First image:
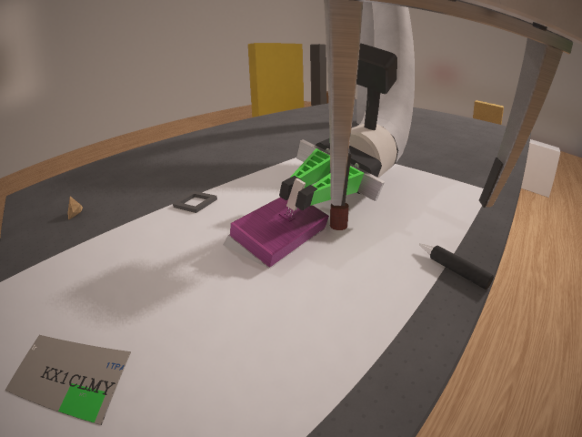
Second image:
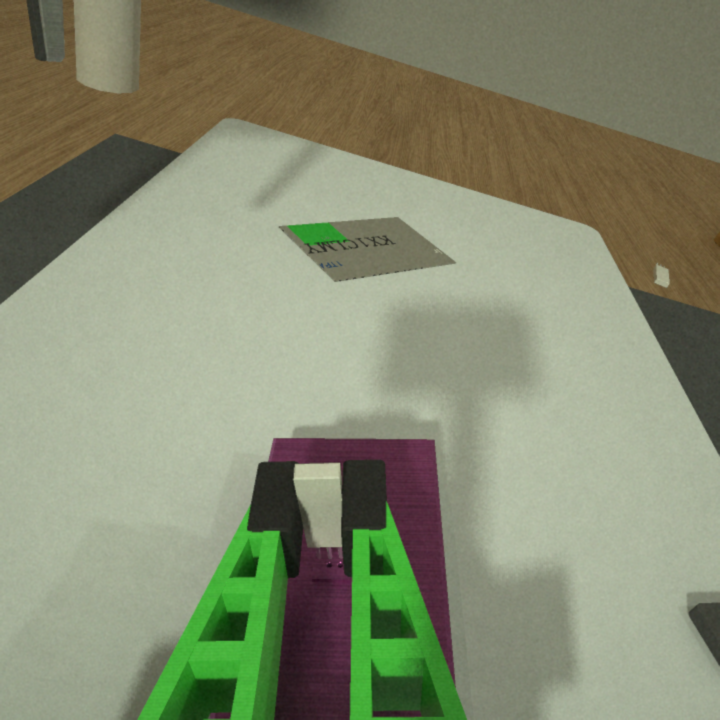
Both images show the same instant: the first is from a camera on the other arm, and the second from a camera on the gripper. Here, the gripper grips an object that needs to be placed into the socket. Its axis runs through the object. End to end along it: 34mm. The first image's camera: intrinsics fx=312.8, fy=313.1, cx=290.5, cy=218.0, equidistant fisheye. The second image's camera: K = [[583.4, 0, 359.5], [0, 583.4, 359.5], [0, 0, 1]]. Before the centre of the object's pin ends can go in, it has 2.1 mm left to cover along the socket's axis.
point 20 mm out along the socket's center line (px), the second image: (335, 509)

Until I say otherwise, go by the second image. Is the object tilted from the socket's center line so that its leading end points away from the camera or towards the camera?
away

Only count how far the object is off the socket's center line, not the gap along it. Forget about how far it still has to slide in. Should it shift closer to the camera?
Yes

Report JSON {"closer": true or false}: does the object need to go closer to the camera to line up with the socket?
{"closer": true}
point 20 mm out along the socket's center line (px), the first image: (291, 197)
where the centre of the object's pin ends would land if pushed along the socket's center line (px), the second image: (330, 562)
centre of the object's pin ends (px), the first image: (289, 215)

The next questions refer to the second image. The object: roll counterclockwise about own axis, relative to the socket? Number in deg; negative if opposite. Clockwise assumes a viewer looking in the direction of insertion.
2
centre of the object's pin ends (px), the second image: (330, 556)
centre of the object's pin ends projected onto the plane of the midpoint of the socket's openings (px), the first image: (288, 217)
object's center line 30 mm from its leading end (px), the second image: (318, 483)
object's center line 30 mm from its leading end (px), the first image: (298, 185)
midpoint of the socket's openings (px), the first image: (287, 215)
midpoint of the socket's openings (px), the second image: (340, 565)
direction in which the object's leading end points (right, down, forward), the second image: [0.04, 0.71, 0.70]

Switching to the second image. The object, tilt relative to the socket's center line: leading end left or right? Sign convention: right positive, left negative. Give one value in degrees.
1
